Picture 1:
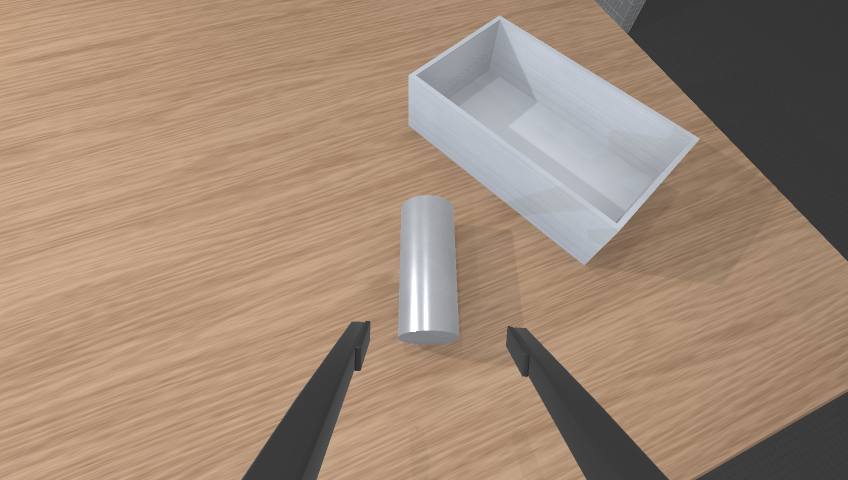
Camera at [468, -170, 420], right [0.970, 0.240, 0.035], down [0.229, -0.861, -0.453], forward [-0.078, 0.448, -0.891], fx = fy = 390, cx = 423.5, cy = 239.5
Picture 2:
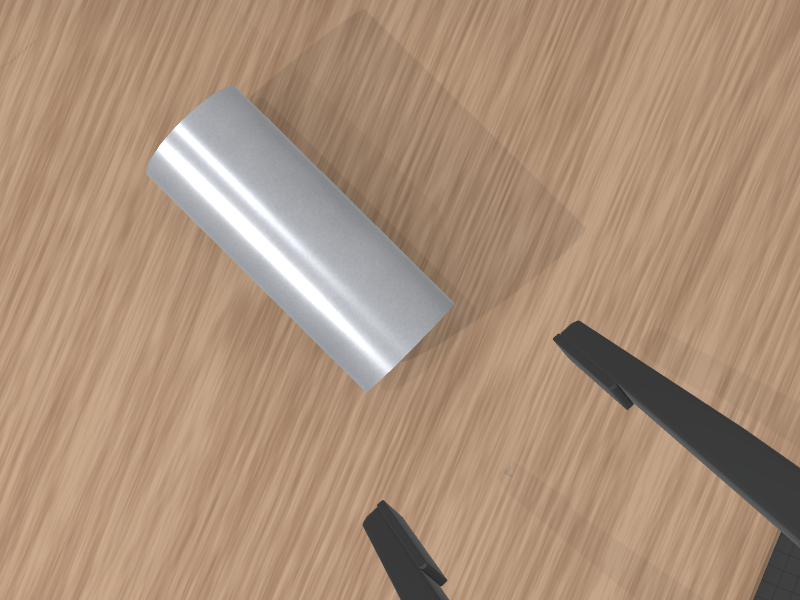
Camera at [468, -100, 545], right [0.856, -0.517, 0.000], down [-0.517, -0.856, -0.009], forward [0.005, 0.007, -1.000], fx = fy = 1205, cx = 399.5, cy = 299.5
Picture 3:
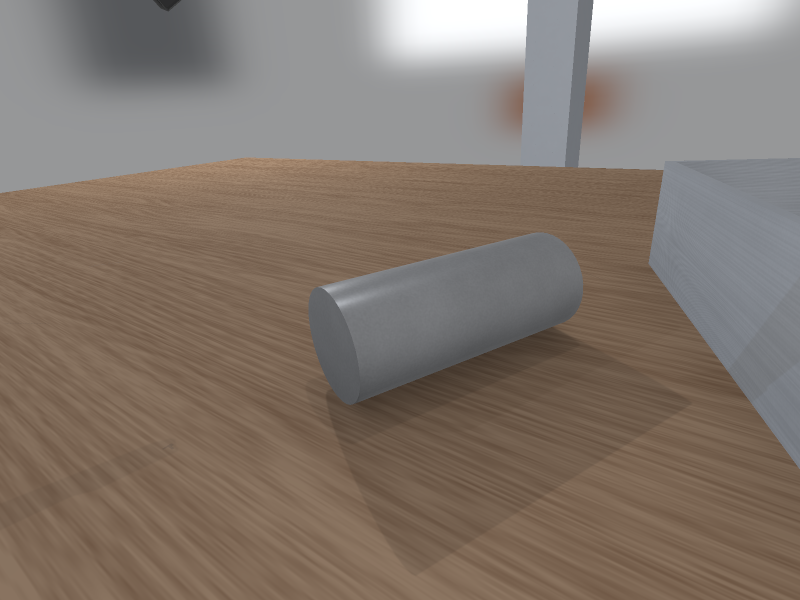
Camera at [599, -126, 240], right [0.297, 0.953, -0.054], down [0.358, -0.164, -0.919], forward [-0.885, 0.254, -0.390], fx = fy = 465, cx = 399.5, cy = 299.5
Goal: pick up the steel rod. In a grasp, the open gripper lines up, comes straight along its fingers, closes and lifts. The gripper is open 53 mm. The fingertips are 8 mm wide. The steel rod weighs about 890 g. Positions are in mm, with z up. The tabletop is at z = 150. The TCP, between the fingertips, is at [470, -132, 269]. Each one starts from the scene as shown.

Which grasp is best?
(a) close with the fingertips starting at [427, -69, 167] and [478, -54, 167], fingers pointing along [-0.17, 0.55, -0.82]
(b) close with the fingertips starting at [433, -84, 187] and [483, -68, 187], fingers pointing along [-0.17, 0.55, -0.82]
(a)

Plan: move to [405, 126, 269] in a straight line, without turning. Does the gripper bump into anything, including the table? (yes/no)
no

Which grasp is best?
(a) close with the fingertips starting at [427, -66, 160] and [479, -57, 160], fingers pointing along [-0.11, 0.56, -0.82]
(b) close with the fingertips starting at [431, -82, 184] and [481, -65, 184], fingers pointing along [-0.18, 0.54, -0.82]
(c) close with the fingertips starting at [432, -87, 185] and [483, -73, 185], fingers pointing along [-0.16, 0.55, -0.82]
(a)
